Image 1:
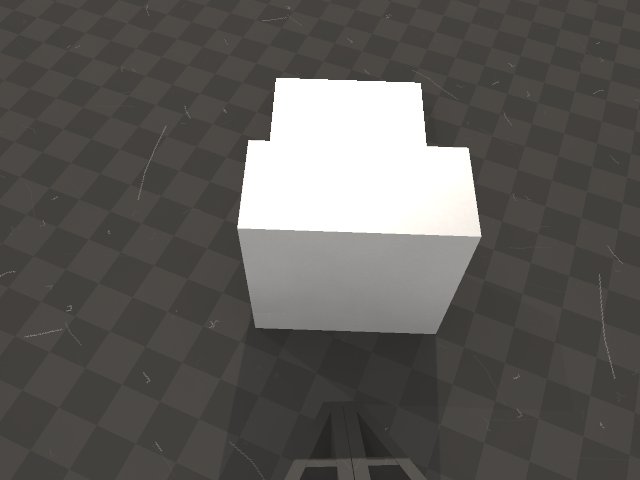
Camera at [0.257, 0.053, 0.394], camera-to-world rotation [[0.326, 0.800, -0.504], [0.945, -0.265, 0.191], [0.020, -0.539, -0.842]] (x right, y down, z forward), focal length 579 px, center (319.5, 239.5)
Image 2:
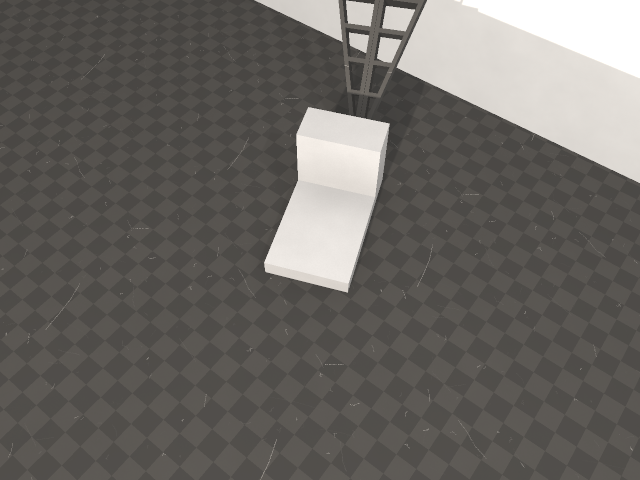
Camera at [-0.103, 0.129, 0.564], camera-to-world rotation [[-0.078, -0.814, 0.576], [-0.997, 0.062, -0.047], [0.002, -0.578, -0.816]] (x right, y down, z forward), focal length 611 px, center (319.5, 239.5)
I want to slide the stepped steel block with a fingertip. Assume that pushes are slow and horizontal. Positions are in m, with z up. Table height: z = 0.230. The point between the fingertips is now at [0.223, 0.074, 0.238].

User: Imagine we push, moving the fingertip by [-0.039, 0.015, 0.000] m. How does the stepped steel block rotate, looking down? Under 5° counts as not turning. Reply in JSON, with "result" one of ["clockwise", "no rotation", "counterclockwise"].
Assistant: {"result": "no rotation"}

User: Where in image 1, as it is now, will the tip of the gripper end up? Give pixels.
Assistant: [345, 290]

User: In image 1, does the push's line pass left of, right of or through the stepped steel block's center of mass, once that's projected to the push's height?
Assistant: Through it
